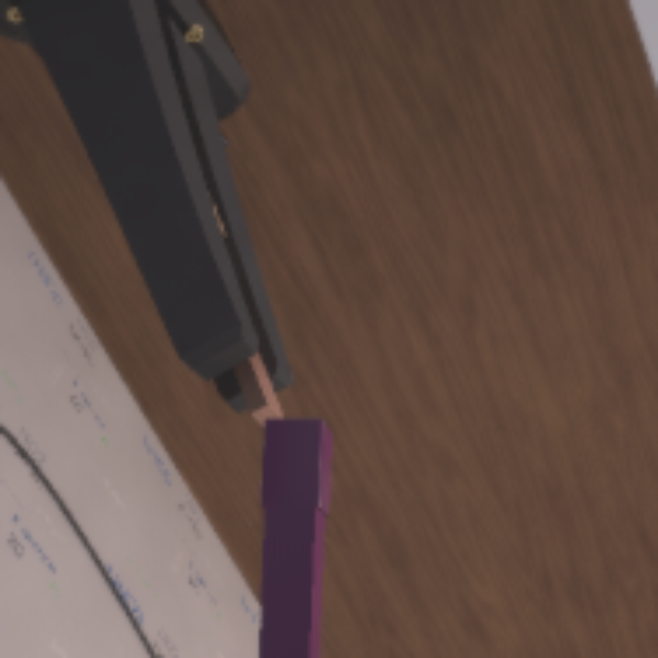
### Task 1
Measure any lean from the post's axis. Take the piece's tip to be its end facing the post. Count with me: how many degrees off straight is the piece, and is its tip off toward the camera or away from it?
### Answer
21 degrees, toward the camera.
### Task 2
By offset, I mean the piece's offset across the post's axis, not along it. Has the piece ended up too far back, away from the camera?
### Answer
No
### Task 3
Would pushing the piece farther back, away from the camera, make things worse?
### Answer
No
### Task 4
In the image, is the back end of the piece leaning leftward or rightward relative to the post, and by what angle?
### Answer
Leftward, 23°
